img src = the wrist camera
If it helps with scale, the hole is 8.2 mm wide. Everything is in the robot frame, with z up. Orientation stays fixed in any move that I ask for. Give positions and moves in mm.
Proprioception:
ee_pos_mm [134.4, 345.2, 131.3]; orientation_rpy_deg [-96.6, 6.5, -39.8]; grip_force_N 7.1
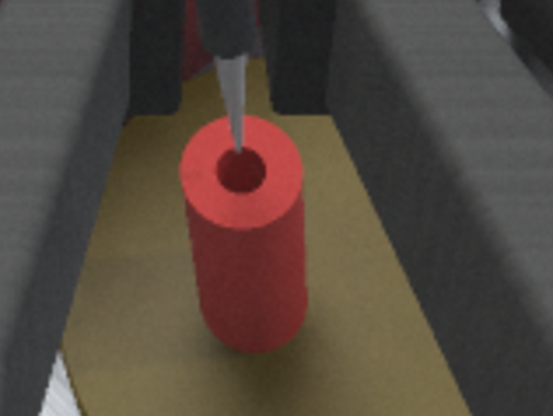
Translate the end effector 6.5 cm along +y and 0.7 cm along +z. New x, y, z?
[134.4, 410.2, 138.3]
